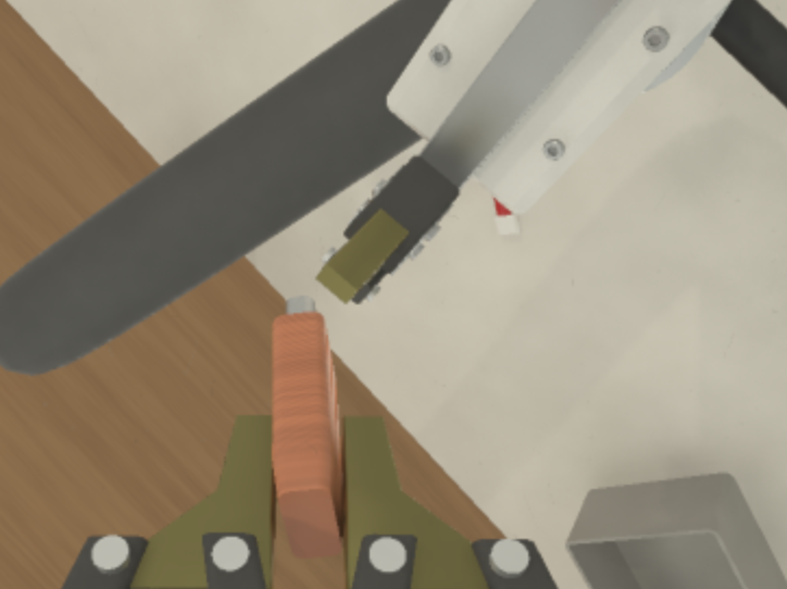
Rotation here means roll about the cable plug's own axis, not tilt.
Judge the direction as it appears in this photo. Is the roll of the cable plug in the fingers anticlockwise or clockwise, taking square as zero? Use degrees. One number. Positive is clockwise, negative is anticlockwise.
-8.1
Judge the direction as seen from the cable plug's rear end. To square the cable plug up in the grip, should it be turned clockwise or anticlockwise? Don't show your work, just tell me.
clockwise
